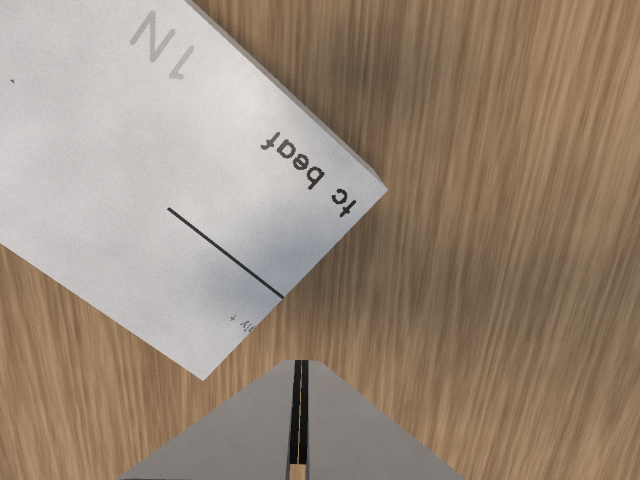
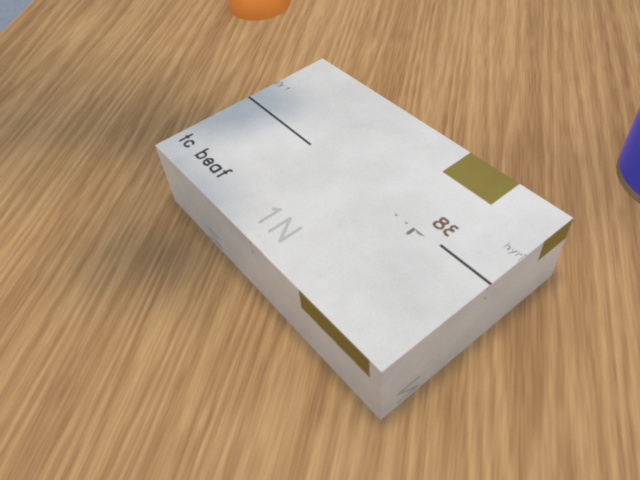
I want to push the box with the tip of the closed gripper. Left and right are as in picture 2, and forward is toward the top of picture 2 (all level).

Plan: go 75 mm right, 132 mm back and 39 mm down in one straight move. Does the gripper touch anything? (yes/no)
no
